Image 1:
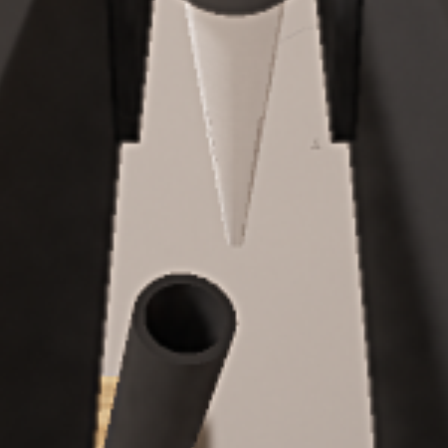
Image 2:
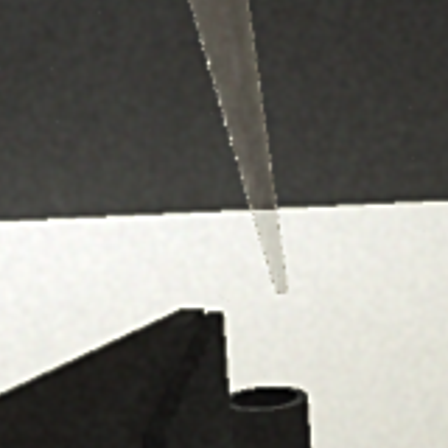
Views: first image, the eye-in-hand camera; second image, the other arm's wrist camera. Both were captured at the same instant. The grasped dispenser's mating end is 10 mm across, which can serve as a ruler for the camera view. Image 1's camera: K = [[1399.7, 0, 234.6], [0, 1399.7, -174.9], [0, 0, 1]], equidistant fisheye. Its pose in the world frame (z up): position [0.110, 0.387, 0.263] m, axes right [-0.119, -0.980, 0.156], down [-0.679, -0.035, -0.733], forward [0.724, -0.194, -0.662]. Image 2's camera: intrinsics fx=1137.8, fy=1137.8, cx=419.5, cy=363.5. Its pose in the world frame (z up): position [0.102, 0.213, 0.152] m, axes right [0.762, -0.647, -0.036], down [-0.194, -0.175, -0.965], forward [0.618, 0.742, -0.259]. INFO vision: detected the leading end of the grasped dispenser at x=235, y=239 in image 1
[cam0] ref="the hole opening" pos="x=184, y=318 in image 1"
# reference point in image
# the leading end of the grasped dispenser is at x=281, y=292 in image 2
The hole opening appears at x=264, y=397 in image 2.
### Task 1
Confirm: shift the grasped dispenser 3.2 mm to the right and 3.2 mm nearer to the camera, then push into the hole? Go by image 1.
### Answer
Not yet. That move goes the wrong way. Tilt the grasped dispenser's rear end 7.6° to the right and 6.7° further from the camera, pivoting on its lower end. Shift the grasped dispenser 3.2 mm to the left and 3.2 mm nearer to the camera. Then push it straight in.
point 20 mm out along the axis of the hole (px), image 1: x=206, y=240
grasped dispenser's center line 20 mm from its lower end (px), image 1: x=235, y=158
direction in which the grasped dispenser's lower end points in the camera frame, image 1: [0.00, 0.69, 0.73]
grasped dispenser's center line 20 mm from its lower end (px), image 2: x=253, y=159
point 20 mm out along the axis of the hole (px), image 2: x=255, y=270
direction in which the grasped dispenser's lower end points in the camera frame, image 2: [0.19, 0.97, 0.17]
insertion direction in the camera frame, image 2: [0.04, 0.97, 0.26]
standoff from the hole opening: 16.9 mm
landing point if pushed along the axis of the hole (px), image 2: x=289, y=400
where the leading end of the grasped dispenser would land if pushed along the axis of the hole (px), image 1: x=214, y=304
